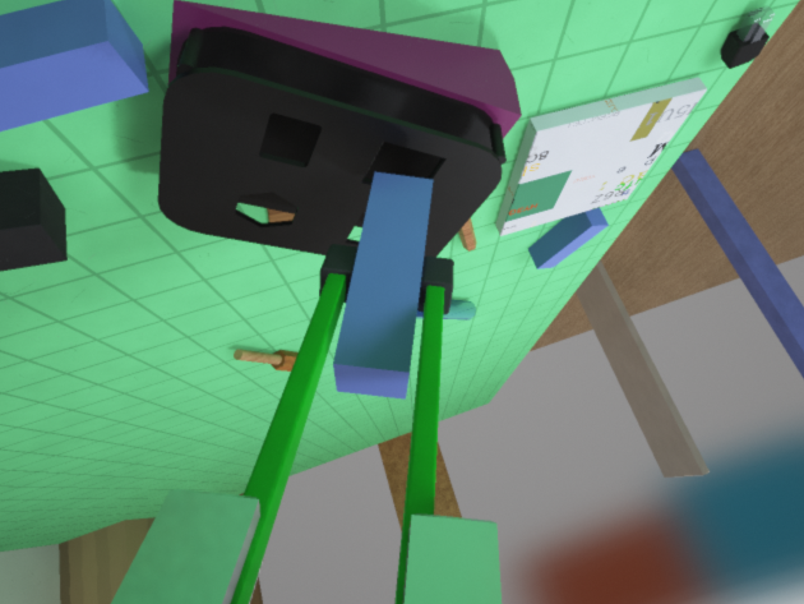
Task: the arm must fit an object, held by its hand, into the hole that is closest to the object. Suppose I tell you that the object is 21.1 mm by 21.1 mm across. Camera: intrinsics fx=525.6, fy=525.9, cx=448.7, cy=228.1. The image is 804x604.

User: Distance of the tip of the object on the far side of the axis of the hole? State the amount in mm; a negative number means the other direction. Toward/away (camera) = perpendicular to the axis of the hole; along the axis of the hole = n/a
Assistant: +0.2
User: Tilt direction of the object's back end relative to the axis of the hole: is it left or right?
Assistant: left
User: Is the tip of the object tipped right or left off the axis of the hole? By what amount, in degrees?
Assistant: right, 8.0°
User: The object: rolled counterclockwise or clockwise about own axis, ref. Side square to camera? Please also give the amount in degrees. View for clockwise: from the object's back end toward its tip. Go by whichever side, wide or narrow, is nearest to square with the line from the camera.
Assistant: counterclockwise, 3.5°
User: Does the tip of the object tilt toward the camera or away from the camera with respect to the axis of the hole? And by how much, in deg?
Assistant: away, 3.6°
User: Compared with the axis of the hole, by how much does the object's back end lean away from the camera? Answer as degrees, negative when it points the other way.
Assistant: -3.6
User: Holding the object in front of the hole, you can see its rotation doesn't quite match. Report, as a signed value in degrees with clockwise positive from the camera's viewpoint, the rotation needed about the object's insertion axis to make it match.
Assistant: +19.2 degrees
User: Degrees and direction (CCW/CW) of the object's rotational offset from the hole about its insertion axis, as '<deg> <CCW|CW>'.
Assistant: 19.2 CCW
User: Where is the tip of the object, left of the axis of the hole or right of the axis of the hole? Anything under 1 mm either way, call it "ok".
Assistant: ok
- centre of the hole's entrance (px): [402, 171]
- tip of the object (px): [402, 195]
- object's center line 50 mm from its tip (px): [382, 313]
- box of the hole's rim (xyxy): [363, 143, 444, 195]
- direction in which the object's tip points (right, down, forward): [0.07, -0.79, 0.61]
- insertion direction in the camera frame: [-0.06, -0.83, 0.56]
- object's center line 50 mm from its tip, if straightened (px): [405, 318]
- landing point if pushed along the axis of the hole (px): [402, 171]
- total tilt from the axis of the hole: 8.8°
